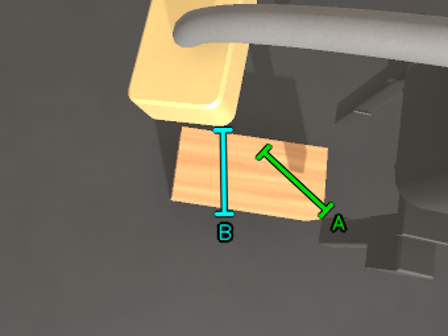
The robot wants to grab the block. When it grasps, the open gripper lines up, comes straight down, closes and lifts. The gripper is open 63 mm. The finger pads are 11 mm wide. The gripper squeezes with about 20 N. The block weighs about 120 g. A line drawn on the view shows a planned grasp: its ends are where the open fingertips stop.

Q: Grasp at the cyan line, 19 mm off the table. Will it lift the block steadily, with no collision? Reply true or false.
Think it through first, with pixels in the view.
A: Open fingertips: [224, 214] and [223, 130]
Way in: clear.
The fingers overlap it by 21 mm from their tips.
Width at the pads: 51 mm
Once gripped, the pads press on it about 10° from head-on.
Weight: about 120 g
Center of mass: [245, 175], 16 mm horizontally from the middle of where it's gripped
The pads can hold that.
Answer: true
